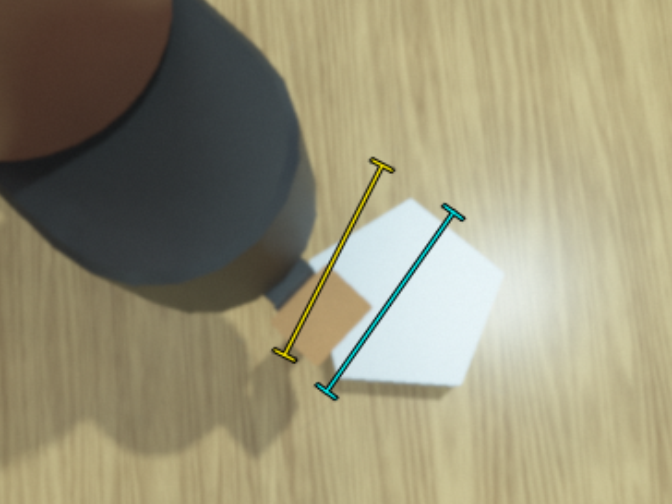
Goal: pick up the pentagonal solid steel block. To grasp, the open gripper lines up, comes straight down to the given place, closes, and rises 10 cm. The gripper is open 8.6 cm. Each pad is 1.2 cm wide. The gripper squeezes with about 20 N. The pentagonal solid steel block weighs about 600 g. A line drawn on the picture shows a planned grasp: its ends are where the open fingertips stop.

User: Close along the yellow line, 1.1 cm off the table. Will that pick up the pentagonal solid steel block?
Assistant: No
